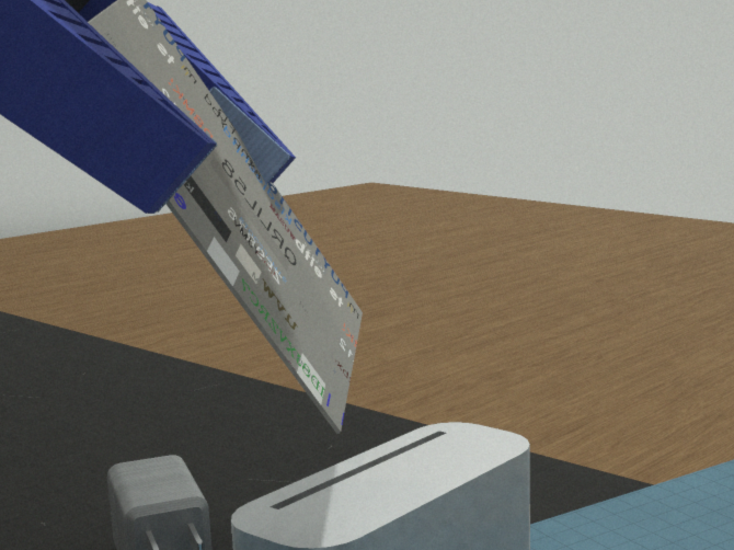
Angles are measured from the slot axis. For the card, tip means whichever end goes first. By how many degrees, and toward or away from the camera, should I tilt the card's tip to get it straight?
8 degrees, toward the camera.

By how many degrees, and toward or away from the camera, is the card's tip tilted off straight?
8 degrees, away from the camera.

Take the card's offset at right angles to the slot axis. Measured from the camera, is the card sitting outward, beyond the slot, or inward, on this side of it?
Inward

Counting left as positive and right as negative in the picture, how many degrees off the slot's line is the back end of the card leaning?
30°

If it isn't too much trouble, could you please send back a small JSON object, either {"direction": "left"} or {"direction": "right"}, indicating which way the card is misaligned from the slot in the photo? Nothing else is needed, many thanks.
{"direction": "left"}

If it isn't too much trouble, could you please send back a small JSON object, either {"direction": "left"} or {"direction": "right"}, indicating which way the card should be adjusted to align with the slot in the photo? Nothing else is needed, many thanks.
{"direction": "right"}

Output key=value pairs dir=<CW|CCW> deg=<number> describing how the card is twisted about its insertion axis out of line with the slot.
dir=CCW deg=34

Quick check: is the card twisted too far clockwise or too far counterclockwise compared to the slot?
counterclockwise
